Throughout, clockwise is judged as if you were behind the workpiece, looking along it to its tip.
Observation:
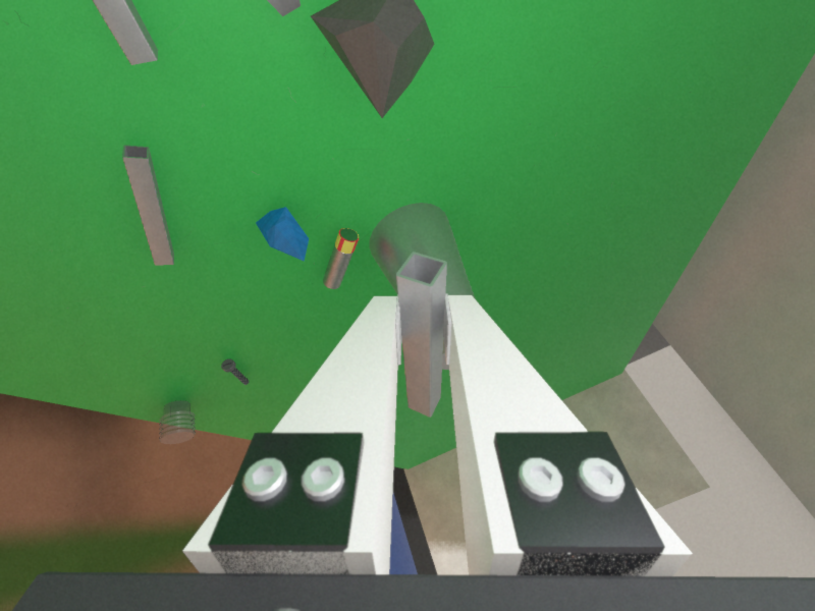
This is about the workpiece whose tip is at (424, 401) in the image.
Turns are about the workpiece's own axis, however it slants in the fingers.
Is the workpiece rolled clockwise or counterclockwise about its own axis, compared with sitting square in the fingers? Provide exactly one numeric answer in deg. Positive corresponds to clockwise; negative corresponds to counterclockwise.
26.5
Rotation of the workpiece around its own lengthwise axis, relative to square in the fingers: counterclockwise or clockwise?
Clockwise
